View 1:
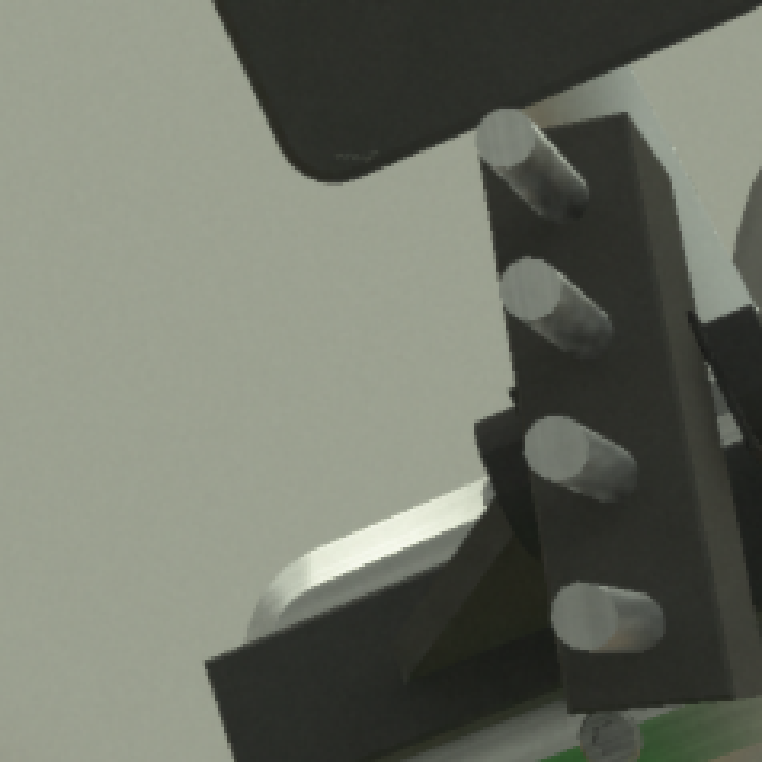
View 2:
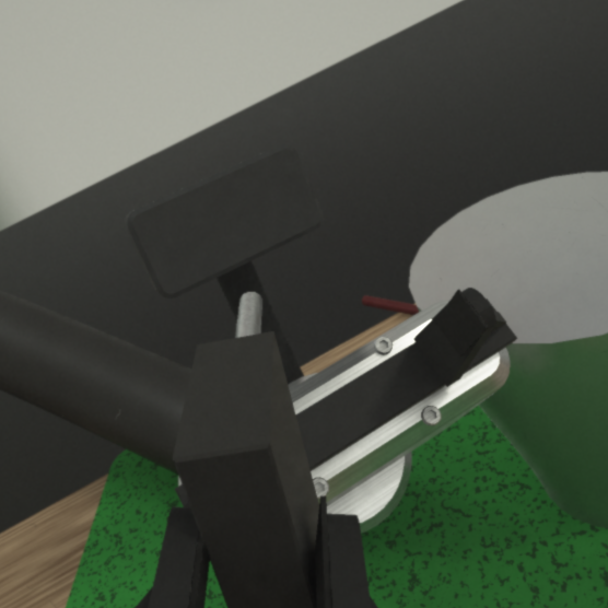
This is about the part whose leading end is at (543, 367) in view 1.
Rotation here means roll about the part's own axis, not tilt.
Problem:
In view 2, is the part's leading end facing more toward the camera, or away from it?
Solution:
Away

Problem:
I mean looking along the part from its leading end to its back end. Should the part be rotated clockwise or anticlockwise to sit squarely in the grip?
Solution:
Anticlockwise

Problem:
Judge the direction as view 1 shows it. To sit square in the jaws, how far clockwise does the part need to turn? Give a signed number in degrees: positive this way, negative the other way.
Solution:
-15

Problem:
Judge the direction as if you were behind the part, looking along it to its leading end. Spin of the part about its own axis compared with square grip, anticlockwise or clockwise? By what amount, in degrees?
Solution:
Anticlockwise, 15 deg

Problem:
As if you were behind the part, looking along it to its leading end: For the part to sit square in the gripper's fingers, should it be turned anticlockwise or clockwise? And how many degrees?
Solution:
Clockwise, 15 deg
